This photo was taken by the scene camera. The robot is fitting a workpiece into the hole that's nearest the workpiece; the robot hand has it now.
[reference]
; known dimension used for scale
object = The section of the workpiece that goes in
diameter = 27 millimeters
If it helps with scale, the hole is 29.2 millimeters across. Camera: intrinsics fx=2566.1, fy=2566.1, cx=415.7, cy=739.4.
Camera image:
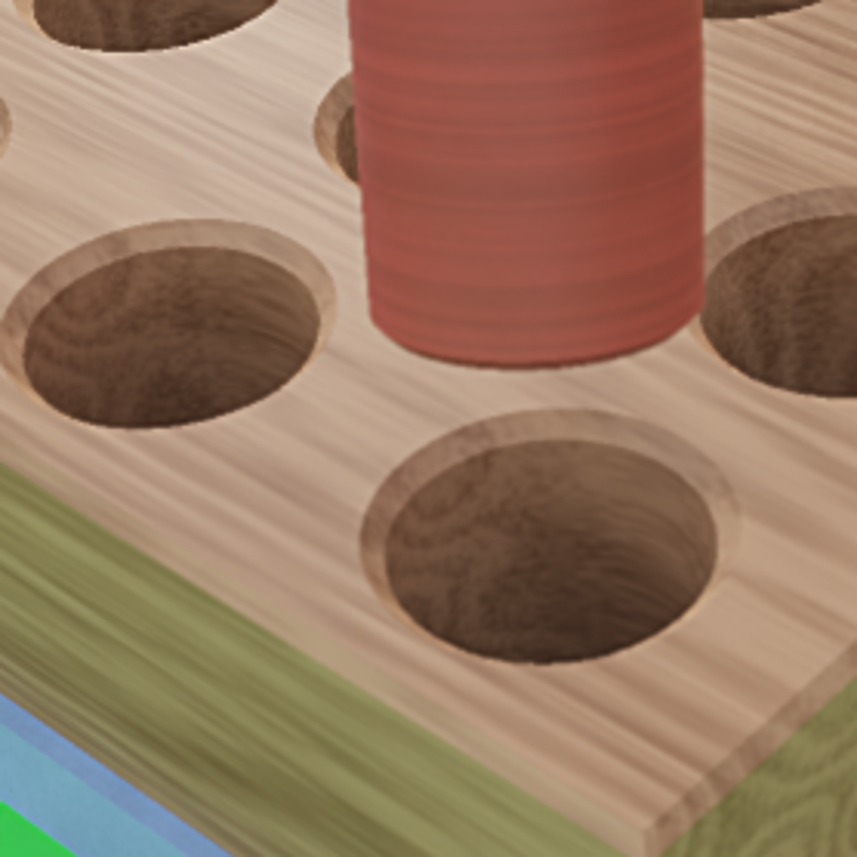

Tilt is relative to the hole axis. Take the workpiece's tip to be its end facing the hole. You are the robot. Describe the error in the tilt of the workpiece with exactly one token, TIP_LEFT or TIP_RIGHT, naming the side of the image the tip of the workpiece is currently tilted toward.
TIP_LEFT

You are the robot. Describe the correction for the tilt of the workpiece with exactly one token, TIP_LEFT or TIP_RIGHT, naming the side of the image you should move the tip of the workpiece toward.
TIP_RIGHT

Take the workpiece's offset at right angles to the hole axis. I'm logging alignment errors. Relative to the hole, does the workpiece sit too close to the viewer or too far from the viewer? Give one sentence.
It sits too far from the viewer.

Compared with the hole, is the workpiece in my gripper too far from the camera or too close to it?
It's too far from the camera.

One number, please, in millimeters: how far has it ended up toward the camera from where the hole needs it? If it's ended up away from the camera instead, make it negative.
-1.0 mm

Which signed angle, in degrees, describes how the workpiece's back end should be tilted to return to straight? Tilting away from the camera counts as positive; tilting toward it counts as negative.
-18°
